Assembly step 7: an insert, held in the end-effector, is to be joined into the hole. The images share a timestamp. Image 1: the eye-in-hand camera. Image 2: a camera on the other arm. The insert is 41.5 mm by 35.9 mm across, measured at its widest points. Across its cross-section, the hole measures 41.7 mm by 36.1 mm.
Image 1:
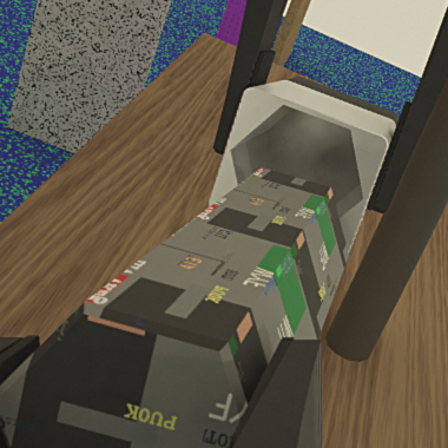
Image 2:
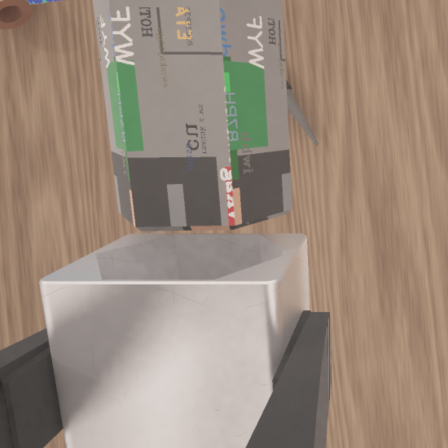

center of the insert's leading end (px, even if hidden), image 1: [281, 234]
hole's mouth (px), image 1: [297, 174]
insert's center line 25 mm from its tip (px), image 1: [264, 256]
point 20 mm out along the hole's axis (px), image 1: [285, 185]
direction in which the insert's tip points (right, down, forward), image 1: [0.02, -0.21, 0.98]
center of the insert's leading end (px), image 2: [206, 215]
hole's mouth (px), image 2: [191, 253]
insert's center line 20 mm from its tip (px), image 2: [199, 132]
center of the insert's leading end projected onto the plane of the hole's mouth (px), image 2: [208, 234]
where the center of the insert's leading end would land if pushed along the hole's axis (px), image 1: [284, 230]

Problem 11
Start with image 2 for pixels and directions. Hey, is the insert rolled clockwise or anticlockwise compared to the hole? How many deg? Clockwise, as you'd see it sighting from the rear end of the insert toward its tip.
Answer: 4° anticlockwise

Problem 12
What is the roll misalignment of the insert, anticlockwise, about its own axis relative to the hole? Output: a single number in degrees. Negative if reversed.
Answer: 4

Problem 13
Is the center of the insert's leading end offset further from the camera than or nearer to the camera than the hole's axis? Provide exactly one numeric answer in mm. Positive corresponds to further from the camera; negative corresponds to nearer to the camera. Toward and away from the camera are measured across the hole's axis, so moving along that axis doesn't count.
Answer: 17.3

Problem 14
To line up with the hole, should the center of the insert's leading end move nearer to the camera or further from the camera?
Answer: nearer

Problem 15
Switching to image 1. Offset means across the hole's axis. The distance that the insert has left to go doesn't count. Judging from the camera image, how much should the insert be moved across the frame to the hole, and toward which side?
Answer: 4.3 mm toward the right

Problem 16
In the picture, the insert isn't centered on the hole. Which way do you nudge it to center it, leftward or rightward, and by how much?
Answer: Rightward, 4.3 mm
